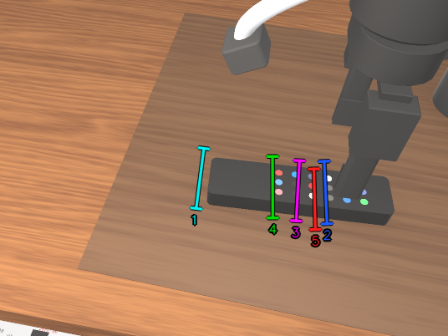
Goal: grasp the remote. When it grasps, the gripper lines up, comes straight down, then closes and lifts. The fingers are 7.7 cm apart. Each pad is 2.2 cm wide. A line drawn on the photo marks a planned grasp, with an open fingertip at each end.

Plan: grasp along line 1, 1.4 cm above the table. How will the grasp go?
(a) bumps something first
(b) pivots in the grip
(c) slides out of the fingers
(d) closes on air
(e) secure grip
c
